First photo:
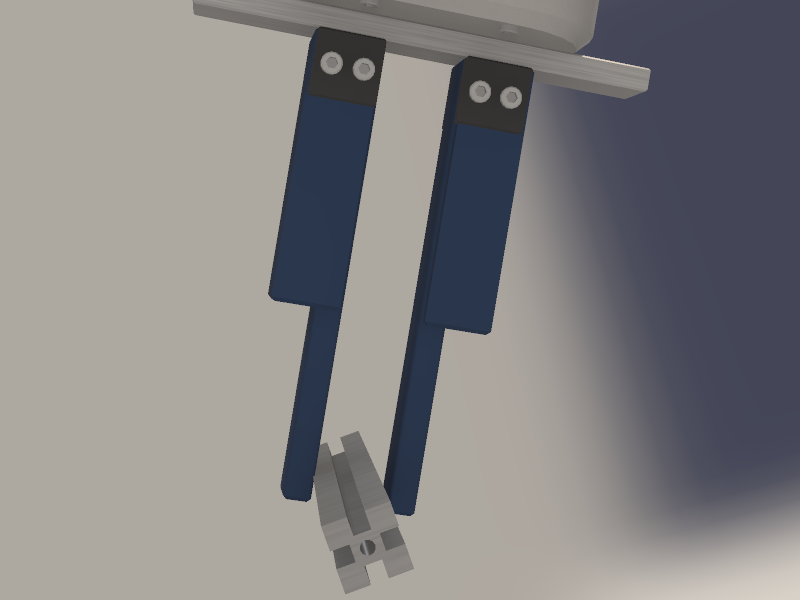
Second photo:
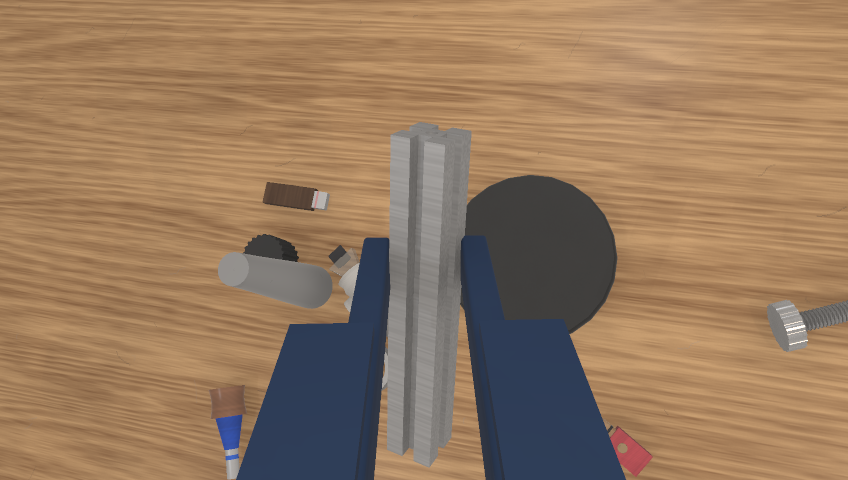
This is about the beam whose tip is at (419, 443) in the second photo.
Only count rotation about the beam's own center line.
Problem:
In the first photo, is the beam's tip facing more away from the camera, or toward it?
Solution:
toward
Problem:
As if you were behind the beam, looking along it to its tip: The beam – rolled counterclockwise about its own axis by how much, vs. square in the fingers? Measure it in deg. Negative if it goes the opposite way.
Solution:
-29
